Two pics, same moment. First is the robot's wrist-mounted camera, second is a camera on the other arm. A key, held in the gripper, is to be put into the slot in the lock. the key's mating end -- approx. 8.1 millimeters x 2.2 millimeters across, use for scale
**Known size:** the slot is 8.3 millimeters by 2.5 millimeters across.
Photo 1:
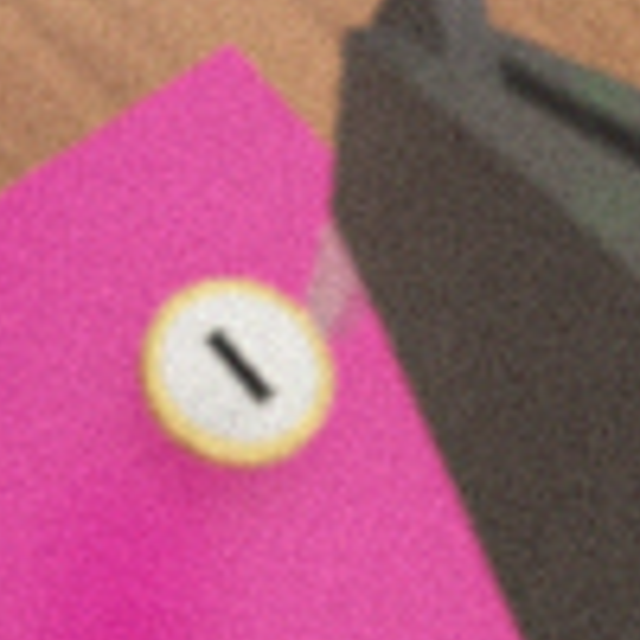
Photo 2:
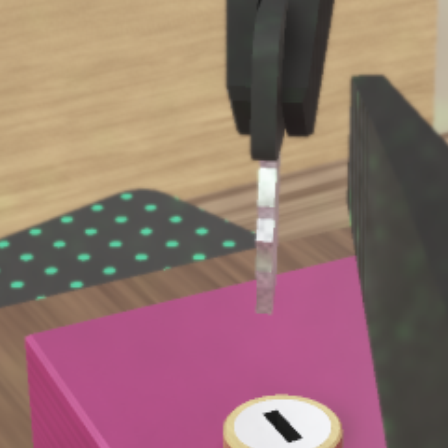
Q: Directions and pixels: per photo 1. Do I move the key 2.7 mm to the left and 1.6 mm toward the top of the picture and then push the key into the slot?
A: No. Swing the key's upper end 2° to the right, pivoting on its bottom. Twist it 33° anticlockwise, as seen from its upper end. Then make that move, and push it straight in.
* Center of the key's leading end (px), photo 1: (320, 309)
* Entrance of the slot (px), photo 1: (239, 366)
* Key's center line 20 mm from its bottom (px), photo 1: (377, 209)
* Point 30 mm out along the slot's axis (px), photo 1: (323, 231)
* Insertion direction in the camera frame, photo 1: [-0.05, 0.47, 0.88]
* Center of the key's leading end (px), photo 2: (264, 309)
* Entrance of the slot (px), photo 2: (282, 426)
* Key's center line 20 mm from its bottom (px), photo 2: (268, 179)
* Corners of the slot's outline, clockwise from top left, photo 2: (262, 414), (277, 409), (303, 438), (288, 443)
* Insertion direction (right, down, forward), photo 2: [0.02, 0.93, 0.37]
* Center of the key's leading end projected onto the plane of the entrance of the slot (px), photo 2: (265, 418)
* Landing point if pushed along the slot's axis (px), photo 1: (270, 384)
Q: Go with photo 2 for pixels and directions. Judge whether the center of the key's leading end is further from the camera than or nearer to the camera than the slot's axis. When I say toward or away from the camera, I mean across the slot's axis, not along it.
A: Further
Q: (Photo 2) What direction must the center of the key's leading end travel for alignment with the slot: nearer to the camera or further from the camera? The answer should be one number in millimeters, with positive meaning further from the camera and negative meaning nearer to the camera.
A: -2.0
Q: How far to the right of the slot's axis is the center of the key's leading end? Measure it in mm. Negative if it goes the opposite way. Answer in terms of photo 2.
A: -2.4
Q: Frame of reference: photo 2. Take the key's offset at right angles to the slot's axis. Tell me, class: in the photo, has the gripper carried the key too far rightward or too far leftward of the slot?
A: It has carried it too far leftward.
